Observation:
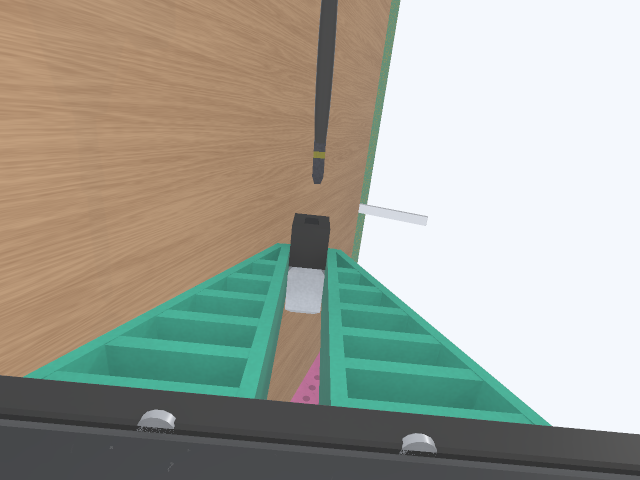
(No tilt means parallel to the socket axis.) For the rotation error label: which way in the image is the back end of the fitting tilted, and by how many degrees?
Left, 2°

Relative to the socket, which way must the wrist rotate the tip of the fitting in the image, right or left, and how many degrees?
Left, 2 degrees

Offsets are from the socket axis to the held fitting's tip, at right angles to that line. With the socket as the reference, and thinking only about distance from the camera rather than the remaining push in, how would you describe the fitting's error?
Further from the camera than the target

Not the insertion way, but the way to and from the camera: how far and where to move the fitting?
2 mm closer to the camera
